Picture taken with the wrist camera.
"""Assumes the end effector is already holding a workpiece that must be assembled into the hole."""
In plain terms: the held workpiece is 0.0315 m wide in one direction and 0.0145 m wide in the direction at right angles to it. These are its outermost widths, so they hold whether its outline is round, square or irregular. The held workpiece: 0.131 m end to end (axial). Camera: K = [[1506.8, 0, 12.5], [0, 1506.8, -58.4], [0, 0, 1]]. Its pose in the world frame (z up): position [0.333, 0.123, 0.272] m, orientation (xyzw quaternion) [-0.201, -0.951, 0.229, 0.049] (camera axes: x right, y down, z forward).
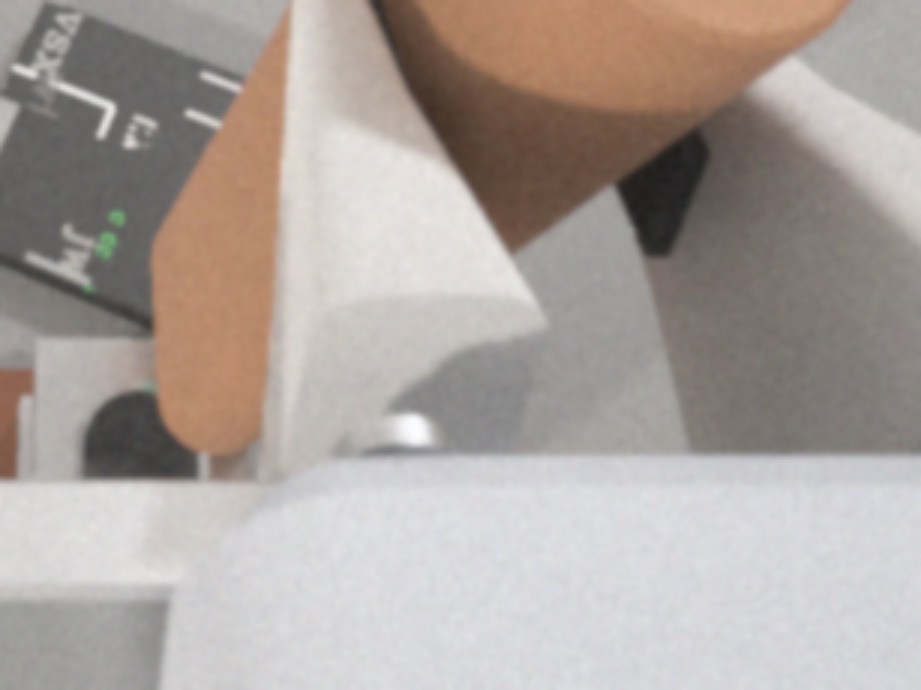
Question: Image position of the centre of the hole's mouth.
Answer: (142, 519)
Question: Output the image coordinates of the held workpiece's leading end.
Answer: (209, 328)
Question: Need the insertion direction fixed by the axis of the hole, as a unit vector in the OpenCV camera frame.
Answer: [0.00, 0.46, 0.89]
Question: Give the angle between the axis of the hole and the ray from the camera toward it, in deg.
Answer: 8°
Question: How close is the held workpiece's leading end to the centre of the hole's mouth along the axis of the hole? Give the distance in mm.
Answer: Hard to tell from nearly end-on: about 0 to 16 mm. A look from the side would help.
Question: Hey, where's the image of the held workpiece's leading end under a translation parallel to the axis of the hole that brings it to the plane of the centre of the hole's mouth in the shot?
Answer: (207, 333)
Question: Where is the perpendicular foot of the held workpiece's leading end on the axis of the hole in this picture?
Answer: (143, 516)
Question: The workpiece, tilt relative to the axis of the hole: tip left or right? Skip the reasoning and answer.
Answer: Left
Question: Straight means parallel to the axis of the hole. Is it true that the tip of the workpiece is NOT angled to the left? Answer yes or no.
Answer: no
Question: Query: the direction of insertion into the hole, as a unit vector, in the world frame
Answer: [0.00, 0.00, -1.00]
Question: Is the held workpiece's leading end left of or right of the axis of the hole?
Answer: Right
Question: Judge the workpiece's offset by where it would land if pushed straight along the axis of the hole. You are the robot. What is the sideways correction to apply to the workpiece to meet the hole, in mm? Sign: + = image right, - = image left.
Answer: -9.4 mm
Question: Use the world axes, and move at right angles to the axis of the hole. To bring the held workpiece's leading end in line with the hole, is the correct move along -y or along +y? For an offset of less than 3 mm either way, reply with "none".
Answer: +y
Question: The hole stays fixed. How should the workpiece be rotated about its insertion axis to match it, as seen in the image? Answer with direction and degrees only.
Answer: clockwise 2 degrees
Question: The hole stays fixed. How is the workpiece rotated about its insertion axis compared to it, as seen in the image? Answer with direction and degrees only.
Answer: counterclockwise 2 degrees
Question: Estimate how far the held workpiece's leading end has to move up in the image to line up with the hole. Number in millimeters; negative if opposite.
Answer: -22.9
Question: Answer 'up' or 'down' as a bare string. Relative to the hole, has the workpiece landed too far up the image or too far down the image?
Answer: up
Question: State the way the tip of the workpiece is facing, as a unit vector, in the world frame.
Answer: [0.07, -0.03, -1.00]
